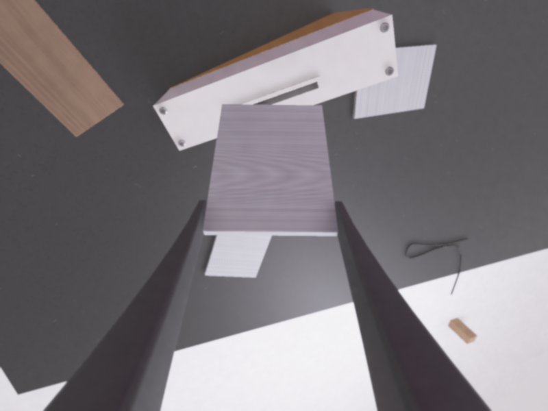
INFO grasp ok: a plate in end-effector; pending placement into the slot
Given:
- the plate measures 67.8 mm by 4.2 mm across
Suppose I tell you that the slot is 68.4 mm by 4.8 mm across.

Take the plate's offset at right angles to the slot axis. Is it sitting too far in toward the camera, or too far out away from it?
Too far in toward the camera

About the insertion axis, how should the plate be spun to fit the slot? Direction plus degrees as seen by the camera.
CCW 20°

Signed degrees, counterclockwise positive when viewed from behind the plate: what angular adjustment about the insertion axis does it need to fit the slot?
+20

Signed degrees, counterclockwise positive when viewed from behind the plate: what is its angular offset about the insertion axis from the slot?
-20

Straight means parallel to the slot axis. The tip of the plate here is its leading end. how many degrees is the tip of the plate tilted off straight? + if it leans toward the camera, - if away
+20°

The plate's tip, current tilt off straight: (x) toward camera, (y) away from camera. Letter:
x
